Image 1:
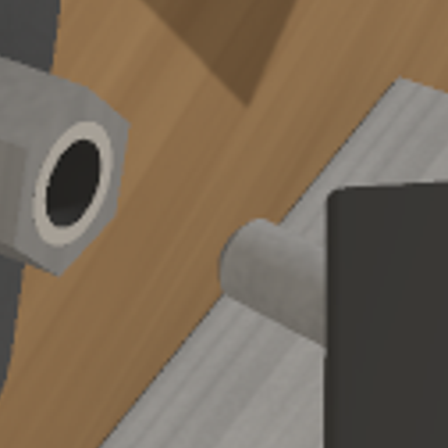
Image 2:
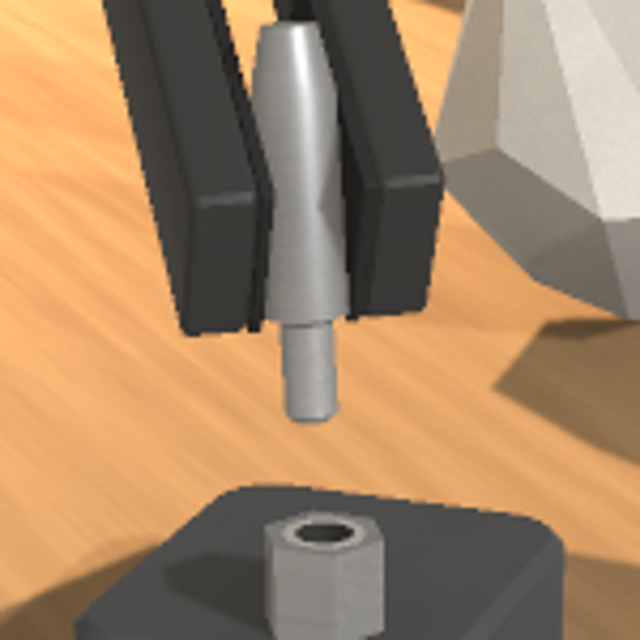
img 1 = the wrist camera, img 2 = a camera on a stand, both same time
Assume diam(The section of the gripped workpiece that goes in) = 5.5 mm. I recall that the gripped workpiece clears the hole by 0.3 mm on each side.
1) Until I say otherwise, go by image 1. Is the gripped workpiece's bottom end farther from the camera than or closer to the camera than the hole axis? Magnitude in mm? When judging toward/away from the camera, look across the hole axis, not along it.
Farther, 1.1 mm
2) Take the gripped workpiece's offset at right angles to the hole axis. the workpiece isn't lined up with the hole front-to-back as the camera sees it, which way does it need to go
forward, toward the camera
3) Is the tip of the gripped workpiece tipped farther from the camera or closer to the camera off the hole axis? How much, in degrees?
Farther, 2°
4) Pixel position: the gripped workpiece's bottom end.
(236, 252)
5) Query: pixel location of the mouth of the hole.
(73, 183)
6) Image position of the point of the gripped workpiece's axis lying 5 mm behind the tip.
(298, 284)
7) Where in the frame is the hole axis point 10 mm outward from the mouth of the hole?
(198, 230)
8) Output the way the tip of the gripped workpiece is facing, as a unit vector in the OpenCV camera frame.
[-0.80, -0.42, 0.42]
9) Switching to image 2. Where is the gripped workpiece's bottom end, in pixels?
(312, 420)
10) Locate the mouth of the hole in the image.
(324, 533)
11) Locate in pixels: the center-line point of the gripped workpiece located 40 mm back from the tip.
(288, 26)
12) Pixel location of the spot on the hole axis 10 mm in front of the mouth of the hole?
(323, 442)
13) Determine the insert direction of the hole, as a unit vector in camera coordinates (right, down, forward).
[0.02, 0.93, 0.38]
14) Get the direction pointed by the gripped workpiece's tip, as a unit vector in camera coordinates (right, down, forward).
[0.07, 0.96, 0.28]
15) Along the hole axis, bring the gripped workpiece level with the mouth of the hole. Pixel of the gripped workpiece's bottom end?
(313, 535)
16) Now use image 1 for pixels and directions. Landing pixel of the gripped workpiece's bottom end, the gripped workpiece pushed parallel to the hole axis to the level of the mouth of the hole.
(79, 193)
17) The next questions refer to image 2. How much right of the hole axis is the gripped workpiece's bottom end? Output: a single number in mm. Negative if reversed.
-1.1
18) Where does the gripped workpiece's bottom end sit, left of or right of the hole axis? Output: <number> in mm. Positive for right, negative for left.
-1.1
